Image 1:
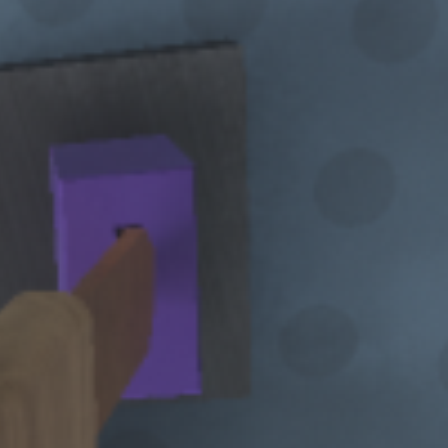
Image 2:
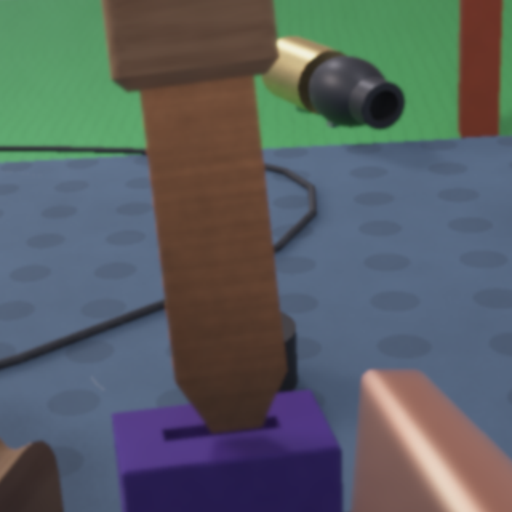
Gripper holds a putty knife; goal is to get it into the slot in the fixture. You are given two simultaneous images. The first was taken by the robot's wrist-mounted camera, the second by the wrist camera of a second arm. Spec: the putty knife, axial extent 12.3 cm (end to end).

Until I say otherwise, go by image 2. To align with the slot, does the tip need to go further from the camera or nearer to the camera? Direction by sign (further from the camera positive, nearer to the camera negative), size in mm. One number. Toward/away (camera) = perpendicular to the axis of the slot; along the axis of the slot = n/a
+2
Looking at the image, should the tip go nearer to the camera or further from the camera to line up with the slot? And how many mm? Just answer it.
2 mm further
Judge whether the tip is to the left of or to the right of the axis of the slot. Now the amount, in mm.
2 mm right
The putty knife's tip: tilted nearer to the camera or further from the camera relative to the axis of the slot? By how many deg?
16° nearer
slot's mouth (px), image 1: (131, 288)
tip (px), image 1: (150, 275)
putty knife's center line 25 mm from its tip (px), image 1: (109, 329)
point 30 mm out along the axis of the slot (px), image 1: (156, 352)
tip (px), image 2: (236, 429)
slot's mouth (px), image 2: (221, 428)
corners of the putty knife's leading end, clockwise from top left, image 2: (211, 431), (260, 425), (261, 427), (212, 433)
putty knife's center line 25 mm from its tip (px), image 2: (216, 258)
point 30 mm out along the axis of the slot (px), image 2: (208, 238)
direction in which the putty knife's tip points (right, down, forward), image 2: [0.13, 0.99, 0.09]
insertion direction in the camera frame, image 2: [0.11, 0.92, 0.37]
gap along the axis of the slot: 1 mm
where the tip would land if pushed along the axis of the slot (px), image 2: (236, 435)
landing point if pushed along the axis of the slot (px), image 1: (149, 273)
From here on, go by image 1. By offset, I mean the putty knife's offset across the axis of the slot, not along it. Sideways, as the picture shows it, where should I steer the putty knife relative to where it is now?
Further left
